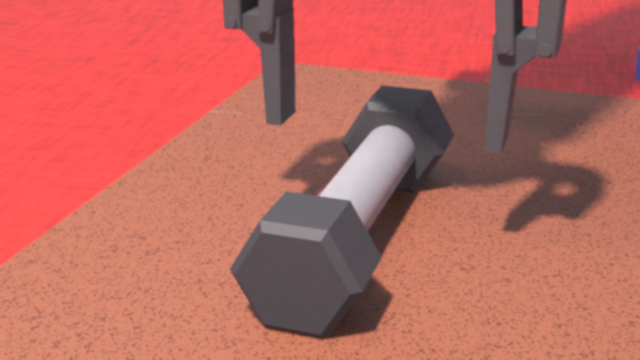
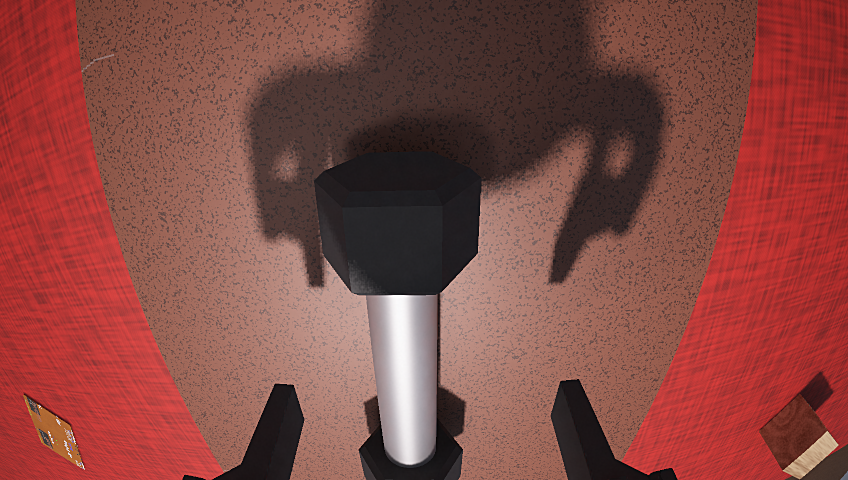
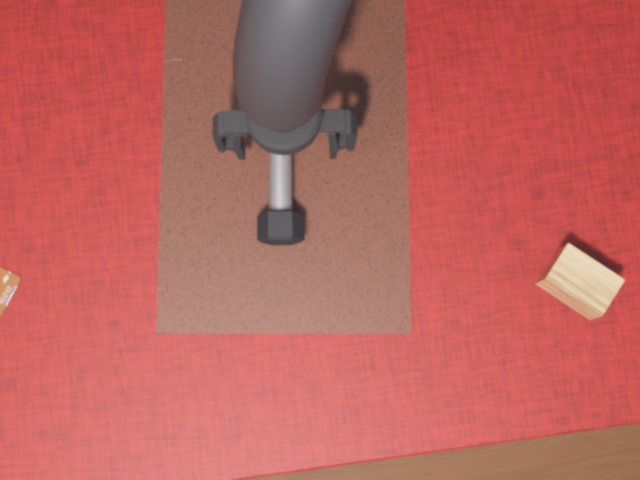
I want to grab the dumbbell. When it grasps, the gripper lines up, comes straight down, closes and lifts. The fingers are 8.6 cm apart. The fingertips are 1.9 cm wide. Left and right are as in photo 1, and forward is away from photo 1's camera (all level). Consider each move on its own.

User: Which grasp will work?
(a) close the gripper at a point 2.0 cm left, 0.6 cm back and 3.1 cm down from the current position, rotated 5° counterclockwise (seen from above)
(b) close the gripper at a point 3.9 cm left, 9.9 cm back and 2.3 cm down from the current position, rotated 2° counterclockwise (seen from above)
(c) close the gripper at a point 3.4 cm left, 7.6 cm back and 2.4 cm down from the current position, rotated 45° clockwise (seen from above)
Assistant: (a)
